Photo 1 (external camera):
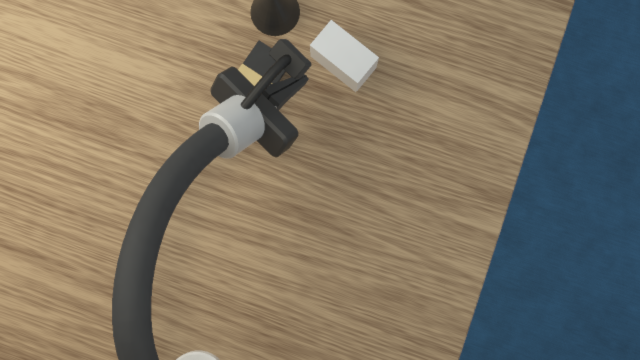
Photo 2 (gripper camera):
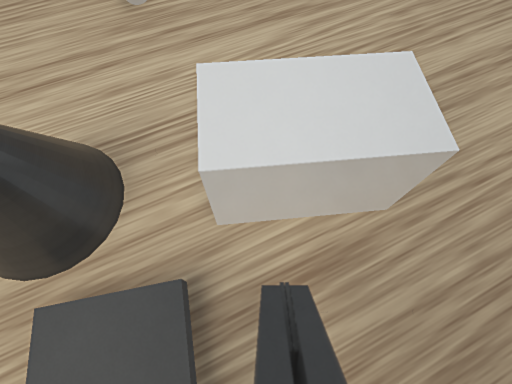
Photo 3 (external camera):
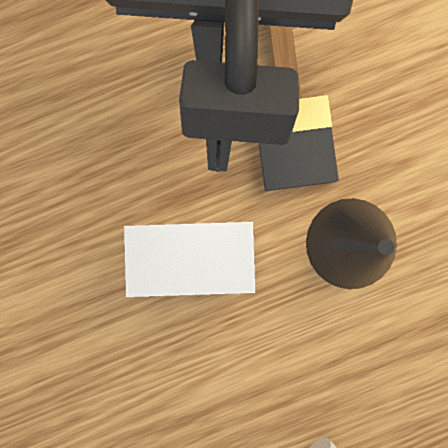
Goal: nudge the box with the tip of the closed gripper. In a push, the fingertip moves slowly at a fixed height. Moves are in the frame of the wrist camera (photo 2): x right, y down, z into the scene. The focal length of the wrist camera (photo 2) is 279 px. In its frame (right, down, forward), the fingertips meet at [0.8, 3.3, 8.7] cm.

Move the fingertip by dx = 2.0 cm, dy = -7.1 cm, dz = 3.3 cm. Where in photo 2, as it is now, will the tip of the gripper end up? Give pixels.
[321, 104]

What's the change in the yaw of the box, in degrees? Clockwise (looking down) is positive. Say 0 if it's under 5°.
0
